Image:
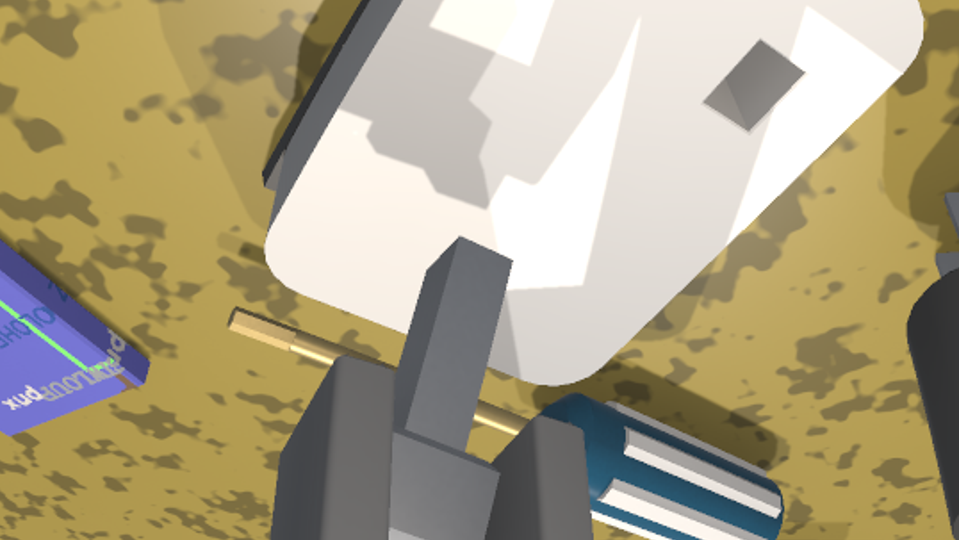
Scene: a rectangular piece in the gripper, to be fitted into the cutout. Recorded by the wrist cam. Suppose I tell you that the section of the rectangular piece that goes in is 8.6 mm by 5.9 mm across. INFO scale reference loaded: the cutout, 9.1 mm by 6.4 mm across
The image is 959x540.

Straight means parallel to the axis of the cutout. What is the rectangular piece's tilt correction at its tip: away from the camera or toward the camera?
The tip needs 12° away from the camera.

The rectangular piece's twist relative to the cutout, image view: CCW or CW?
CCW

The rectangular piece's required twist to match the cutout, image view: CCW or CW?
CW

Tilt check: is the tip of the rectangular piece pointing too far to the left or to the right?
right

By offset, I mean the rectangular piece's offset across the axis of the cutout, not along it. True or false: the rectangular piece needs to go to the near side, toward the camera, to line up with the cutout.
True

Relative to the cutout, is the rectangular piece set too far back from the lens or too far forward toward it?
Too far back from the lens, 8.0 mm.

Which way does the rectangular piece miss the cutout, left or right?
left

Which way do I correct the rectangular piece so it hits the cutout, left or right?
right
